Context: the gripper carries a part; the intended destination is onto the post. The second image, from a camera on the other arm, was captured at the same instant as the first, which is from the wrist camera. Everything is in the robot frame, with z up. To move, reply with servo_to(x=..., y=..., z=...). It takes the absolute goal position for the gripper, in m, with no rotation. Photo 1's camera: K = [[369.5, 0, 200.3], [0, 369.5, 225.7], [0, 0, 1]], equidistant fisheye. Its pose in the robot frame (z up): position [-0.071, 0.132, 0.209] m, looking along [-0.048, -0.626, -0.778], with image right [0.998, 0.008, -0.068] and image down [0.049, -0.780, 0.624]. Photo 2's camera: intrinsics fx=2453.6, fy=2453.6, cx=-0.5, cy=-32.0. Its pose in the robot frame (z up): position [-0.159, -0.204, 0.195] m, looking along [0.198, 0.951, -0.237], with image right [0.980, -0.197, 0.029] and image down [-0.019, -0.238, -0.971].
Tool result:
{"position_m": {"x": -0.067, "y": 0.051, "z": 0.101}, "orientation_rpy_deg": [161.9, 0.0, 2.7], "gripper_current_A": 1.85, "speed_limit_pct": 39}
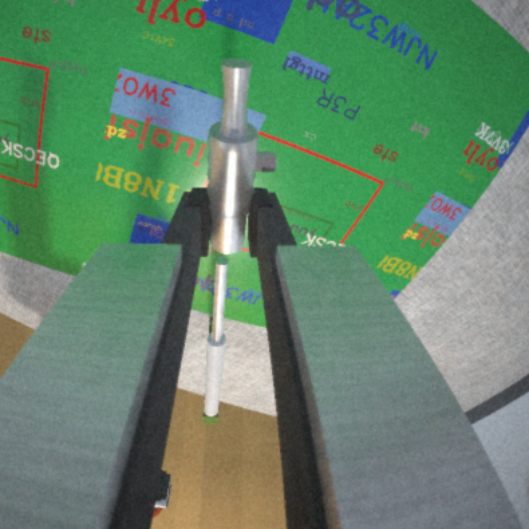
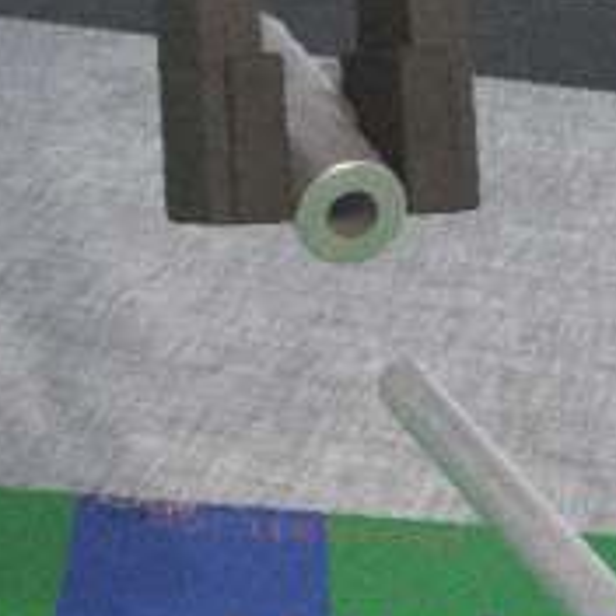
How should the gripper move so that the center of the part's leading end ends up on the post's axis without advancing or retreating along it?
servo_to(x=-0.068, y=0.051, z=0.090)
